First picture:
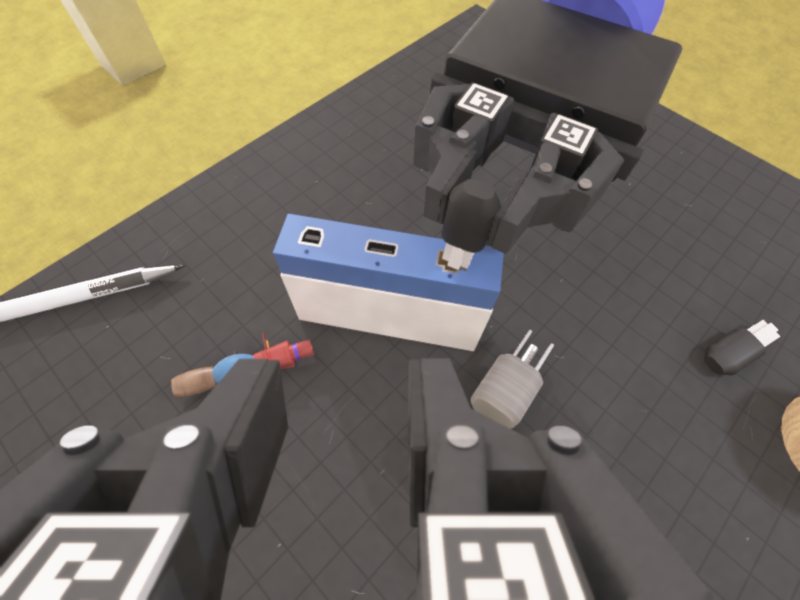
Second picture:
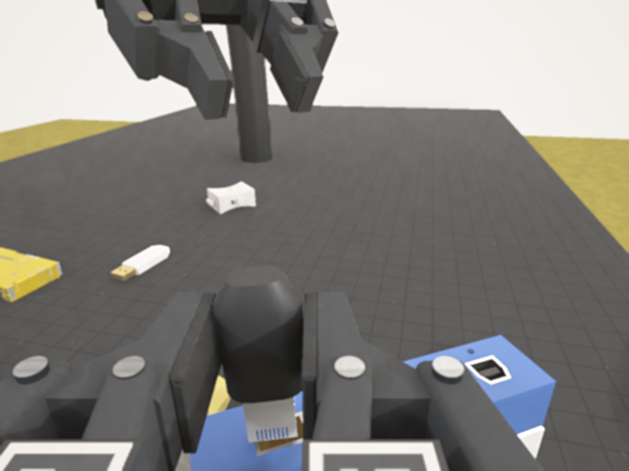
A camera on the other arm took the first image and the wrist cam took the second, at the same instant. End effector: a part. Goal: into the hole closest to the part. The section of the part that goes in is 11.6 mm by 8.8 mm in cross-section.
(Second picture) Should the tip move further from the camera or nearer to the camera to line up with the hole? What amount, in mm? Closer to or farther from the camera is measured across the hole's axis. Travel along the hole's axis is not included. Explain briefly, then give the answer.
The second picture: tip at x=272, y=428, hole at x=280, y=432
The first picture: tip at x=457, y=258, hole at x=452, y=260
Let g be the gap along the axis, d the offset away from the second picture's camera, and s the offset to the right in the second picture
s ≈ -1.8 mm
In the second picture it looks 1.1 mm out along the axis: 0.65 g + 0.76 d + 0.01 s = 1.1
In the first picture it looks 1.2 mm out along the axis: 0.56 g - 0.82 d + 0.11 s = 1.2
Solving: g = 2.1 mm, d = -0.3 mm
Answer: further, 0.3 mm

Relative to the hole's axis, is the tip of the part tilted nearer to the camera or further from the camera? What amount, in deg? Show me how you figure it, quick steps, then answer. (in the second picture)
If it were straight, the part would be seen about 41° from end-on
It's seen about 40° from end-on
Its top leans 41 - 40 = 1° nearer to the camera, so its tip points further from the camera
Answer: further, 1°

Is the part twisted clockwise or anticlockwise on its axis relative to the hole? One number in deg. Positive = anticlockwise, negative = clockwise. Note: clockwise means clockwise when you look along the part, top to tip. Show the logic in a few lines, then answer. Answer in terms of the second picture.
Across its tip, its midline runs from x=249, y=431 to x=296, y=425
Matched to the hole, that would run from x=249, y=436 to x=295, y=421
So it's rolled about 13° clockwise
Answer: -13

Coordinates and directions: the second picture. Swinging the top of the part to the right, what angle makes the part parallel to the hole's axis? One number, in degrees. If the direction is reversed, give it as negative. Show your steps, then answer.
Tip at x=272, y=428
30 mm back along its center line: x=261, y=330
If it were straight, that would be at x=265, y=329
The difference has a component of 4.4 px to the left
At about 4.68 px/mm, that's 4.4 / 4.68 = 0.9 mm
Its top leans asin(0.9 / 30) = 2° that way, so its tip points to the right
Answer: 2

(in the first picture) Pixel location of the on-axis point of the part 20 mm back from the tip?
x=465, y=230

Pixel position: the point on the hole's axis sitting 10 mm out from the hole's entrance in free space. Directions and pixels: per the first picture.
x=455, y=246

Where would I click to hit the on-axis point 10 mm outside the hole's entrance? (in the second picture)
x=278, y=403

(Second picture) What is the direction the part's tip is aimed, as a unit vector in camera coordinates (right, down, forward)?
[0.04, 0.90, 0.43]

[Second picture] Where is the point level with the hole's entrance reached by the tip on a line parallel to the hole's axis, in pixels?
x=273, y=434

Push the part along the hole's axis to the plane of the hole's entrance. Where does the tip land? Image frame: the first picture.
x=456, y=260
